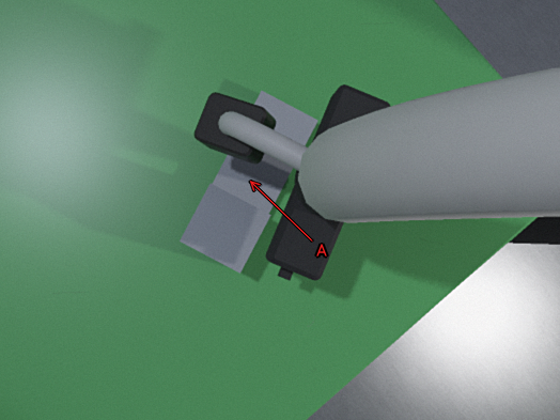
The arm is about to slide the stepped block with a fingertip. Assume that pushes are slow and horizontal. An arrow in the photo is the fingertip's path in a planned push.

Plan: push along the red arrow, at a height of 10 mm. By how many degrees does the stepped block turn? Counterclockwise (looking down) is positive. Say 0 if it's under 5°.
21
